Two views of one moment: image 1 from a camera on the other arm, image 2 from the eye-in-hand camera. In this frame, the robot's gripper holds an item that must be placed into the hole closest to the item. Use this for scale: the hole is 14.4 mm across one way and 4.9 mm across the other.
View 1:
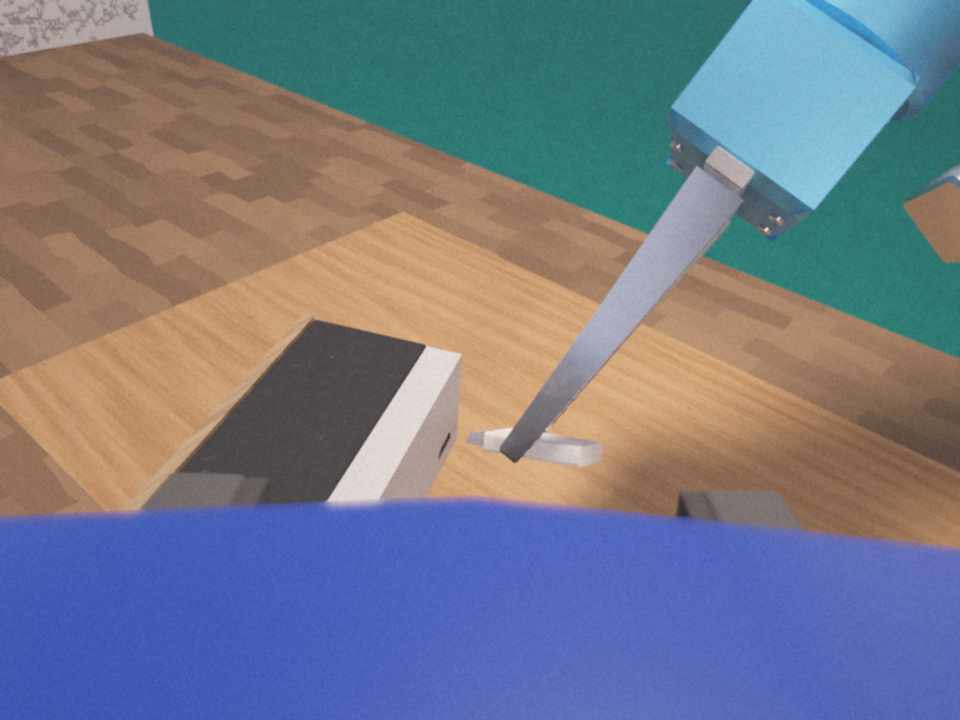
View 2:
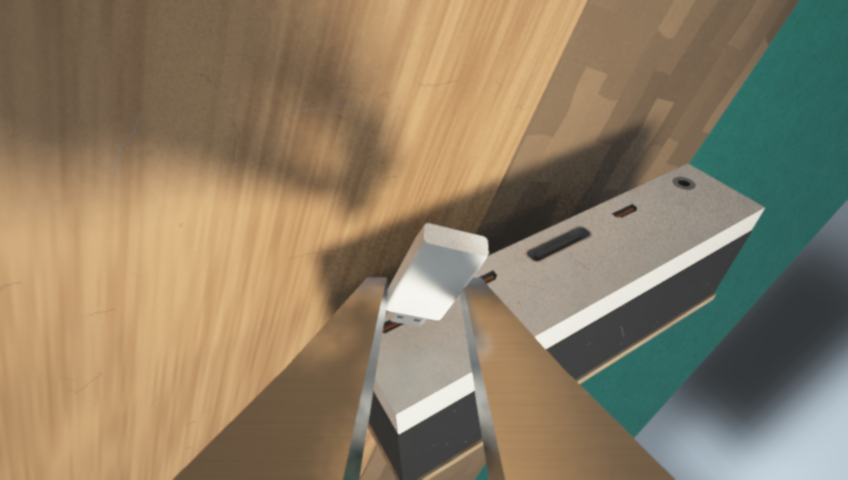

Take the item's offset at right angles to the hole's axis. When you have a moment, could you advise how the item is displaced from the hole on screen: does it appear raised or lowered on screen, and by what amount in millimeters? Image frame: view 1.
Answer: Raised, 6 mm

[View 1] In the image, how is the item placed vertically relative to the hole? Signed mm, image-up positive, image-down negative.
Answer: +6 mm

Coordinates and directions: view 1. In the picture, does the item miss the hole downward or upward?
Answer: It misses upward in the picture.

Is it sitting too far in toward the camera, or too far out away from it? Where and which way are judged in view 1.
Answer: Too far in toward the camera

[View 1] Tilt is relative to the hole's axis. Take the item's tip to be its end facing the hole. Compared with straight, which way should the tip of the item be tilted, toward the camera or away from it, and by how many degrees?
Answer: Toward the camera, 21°

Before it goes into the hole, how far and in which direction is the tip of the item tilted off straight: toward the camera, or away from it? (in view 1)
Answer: 21° away from the camera

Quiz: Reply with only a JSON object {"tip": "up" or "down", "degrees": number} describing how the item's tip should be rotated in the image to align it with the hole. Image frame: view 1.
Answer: {"tip": "up", "degrees": 4}

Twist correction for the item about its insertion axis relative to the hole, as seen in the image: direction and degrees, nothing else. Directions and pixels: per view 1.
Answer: counterclockwise 31°

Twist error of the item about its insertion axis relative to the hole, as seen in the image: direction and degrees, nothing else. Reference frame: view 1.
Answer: clockwise 31°

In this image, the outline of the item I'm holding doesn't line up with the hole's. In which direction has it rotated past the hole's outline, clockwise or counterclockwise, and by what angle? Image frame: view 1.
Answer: Clockwise, 31°.
